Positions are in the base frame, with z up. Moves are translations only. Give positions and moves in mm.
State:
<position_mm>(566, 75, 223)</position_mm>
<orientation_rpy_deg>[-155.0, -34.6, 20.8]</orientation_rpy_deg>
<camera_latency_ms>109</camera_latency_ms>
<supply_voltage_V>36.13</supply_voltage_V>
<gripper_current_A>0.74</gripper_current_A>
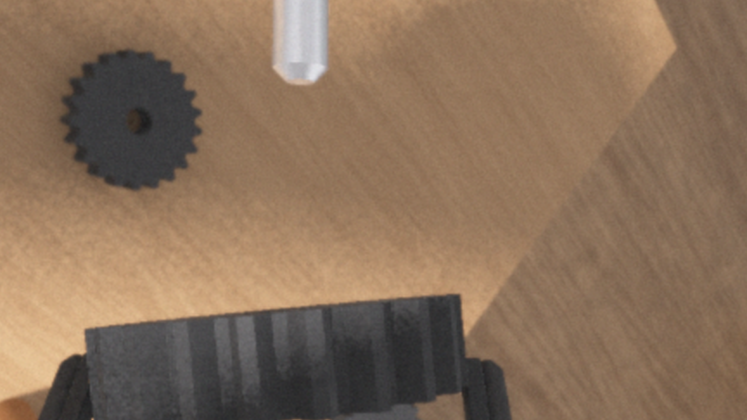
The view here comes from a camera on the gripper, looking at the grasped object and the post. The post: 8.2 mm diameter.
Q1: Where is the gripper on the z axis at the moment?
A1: 223 mm
